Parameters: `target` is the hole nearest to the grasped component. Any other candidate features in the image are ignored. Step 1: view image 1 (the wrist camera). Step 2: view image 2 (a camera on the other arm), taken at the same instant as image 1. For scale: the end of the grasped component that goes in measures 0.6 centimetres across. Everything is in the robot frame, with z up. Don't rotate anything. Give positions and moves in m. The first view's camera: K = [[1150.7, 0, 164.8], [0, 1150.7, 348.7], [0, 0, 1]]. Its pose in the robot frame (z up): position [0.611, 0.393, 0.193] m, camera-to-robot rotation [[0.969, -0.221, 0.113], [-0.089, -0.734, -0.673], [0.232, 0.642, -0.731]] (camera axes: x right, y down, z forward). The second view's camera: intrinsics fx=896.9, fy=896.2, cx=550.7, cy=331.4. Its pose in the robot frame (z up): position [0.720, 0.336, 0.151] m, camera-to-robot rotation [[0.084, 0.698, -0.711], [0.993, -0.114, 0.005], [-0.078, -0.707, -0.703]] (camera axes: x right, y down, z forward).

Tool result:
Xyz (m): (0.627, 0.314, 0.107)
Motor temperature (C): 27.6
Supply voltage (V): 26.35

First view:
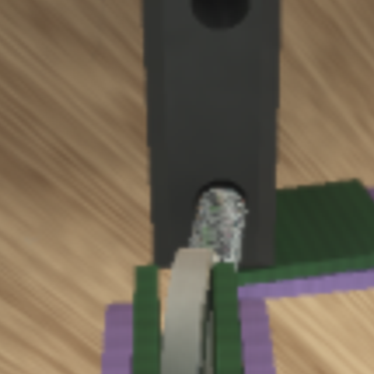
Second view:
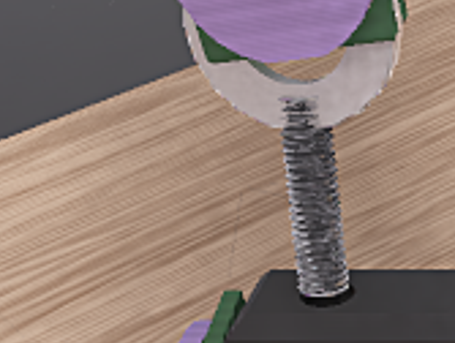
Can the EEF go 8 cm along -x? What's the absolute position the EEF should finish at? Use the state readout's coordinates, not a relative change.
(0.547, 0.314, 0.107)
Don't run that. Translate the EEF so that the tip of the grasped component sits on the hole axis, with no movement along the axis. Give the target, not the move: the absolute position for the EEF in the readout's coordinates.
(0.627, 0.314, 0.107)
